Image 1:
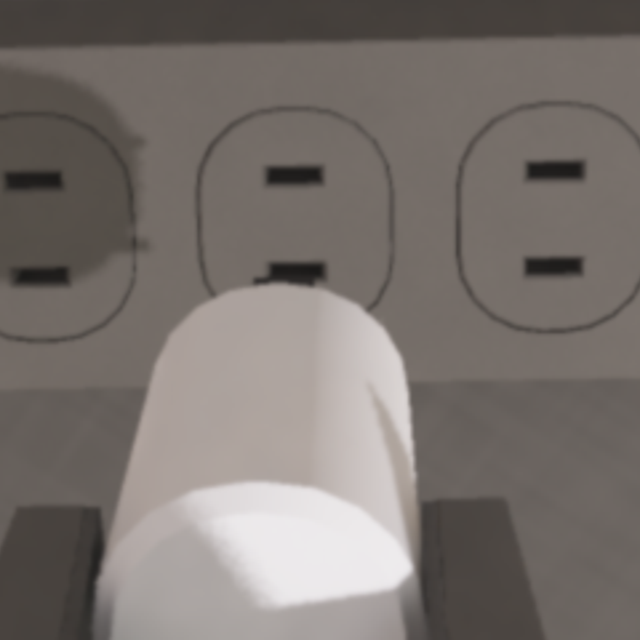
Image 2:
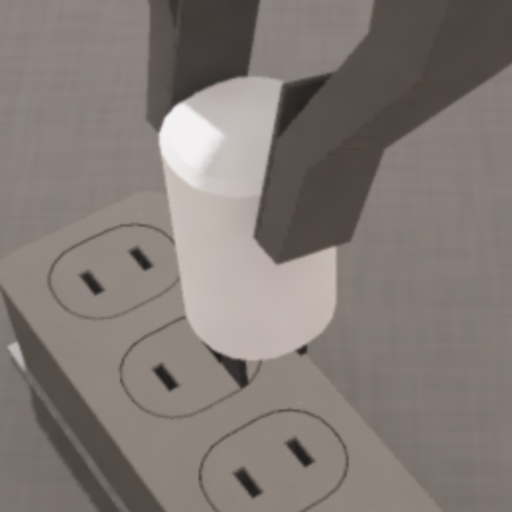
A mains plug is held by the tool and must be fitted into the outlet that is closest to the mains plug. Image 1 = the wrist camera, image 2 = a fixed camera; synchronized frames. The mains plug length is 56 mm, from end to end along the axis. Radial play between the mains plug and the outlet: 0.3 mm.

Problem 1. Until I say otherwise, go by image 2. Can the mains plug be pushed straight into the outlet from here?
Yes. It's lined up and straight, so push it straight in.
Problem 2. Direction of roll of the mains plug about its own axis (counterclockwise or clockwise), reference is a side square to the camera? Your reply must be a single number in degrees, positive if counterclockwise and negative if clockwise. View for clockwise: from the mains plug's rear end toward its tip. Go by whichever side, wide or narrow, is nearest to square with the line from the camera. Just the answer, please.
30
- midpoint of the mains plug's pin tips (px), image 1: (286, 338)
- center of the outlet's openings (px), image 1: (295, 224)
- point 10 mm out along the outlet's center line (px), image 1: (292, 252)
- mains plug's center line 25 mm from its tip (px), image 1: (276, 449)
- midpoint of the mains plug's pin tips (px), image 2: (265, 360)
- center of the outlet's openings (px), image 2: (274, 467)
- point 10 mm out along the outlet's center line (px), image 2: (272, 440)
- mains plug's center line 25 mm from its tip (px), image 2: (258, 269)
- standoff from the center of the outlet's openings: 35.8 mm
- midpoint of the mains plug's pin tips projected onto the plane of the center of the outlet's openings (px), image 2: (273, 466)
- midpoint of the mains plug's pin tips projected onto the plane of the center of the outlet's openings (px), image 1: (296, 224)
